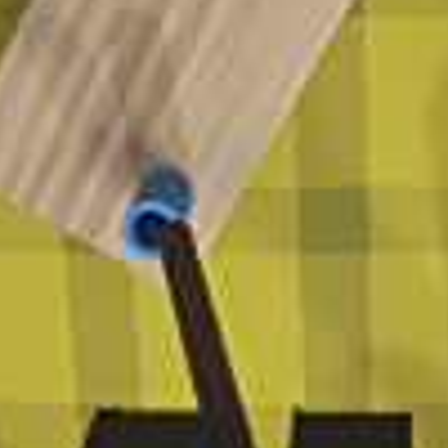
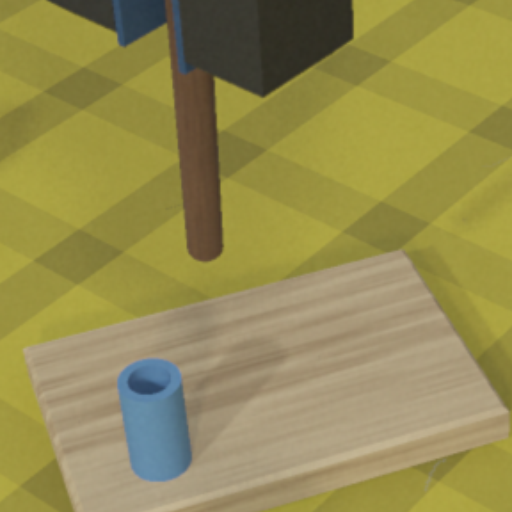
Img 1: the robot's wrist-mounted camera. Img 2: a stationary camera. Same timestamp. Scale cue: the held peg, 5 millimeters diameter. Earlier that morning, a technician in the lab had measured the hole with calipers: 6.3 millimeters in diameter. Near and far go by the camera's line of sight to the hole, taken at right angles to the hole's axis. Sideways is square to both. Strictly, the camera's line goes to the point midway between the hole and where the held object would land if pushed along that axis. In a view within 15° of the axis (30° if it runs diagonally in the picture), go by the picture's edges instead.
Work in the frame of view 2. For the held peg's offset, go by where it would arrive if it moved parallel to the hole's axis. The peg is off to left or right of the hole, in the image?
Right
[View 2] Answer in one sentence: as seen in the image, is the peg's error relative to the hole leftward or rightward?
Its error is rightward.
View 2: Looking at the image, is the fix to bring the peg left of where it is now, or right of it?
The fix is to bring it left.
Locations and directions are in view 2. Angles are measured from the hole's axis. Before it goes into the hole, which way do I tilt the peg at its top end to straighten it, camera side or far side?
Far side
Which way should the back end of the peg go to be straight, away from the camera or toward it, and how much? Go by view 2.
Away from the camera, 19 degrees.
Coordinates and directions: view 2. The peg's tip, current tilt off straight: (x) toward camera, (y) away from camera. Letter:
y
